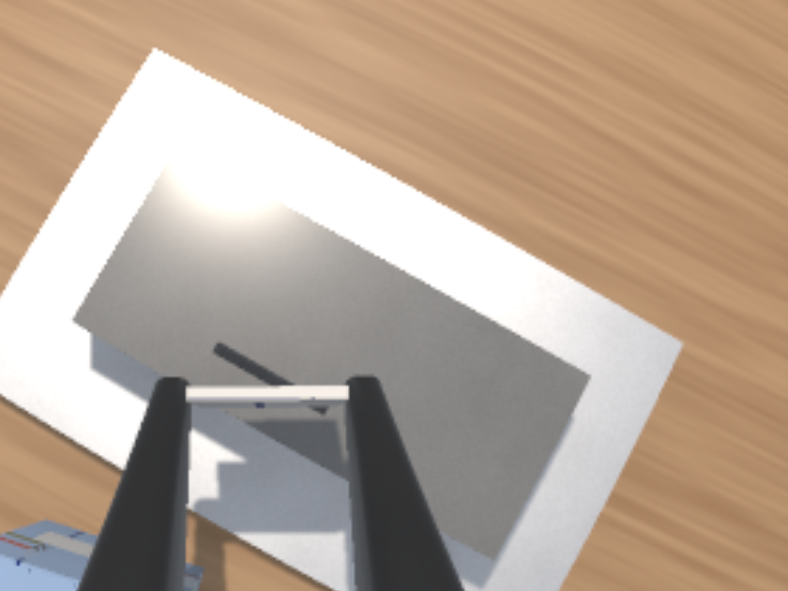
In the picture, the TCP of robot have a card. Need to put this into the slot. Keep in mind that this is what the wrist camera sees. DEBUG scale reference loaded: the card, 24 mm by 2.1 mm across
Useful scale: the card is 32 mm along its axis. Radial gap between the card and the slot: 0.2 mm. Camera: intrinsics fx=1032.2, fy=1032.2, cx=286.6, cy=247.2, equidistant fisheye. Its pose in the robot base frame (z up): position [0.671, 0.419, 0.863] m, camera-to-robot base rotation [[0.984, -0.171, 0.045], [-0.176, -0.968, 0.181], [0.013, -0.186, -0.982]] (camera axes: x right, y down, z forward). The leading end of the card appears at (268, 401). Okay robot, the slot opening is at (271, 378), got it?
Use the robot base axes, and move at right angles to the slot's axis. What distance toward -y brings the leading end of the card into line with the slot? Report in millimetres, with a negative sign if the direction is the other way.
-5
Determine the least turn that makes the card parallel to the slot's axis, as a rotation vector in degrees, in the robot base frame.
[0, 0, 0]
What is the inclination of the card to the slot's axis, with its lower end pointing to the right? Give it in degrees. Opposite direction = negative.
0.0
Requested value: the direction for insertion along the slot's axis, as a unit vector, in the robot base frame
[0.00, 0.00, -1.00]
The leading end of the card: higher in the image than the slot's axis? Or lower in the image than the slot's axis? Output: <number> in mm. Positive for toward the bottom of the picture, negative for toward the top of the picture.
+5
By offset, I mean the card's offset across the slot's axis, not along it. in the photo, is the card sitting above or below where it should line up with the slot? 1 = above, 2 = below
2
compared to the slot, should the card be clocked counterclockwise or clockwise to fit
clockwise
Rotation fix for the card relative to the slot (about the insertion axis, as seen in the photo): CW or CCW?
CW
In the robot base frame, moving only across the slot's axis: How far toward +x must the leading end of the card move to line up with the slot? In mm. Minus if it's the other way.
+1
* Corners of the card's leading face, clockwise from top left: (200, 396), (336, 395), (336, 406), (200, 408)
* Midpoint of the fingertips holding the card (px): (267, 391)
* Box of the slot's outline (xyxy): [211, 341, 330, 416]
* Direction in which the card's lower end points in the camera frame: [-0.01, 0.19, 0.98]
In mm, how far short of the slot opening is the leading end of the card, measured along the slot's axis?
Unclear when looking along the axis: roughly 5 to 25 mm. A look from the side would settle it.
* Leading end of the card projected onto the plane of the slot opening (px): (268, 403)
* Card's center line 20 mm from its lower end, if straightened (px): (267, 396)
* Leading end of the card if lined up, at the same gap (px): (271, 375)
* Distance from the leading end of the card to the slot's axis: 5 mm
